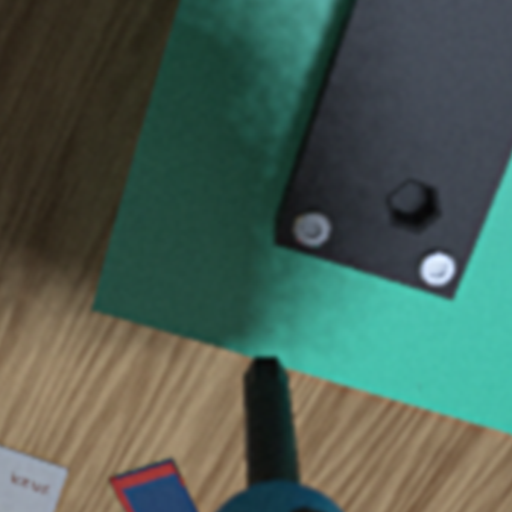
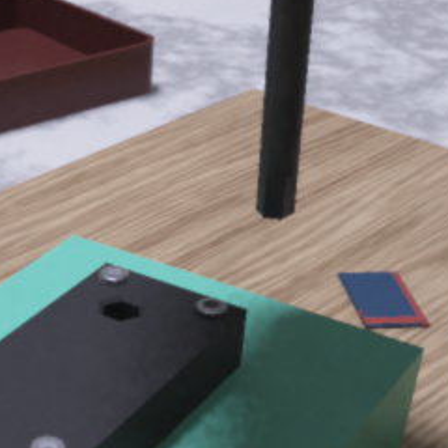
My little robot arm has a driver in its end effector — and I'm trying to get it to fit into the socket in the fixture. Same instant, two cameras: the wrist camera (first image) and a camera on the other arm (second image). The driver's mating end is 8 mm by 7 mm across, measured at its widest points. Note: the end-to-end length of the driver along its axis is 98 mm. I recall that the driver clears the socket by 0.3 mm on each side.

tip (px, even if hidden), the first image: (265,373)
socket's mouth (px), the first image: (414,206)
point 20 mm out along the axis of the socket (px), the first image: (428,244)
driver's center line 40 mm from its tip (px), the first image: (274,494)
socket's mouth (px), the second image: (121,307)
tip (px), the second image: (274,212)
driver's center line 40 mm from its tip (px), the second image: (290,26)
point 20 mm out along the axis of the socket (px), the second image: (124,222)
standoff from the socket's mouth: 13 mm
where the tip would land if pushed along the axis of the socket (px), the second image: (267,266)
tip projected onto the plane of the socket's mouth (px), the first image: (266,341)

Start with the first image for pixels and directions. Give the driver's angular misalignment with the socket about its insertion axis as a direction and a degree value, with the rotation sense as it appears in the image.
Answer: anticlockwise 17.8 deg

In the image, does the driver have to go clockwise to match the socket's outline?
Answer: Yes.

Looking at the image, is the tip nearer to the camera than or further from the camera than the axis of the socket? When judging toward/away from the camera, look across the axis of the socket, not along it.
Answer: further

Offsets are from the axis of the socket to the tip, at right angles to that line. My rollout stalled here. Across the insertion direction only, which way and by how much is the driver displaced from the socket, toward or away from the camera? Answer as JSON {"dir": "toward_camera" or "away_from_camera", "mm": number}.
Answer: {"dir": "away_from_camera", "mm": 22}

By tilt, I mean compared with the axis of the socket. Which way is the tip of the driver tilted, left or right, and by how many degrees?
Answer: Left, 2.4 degrees
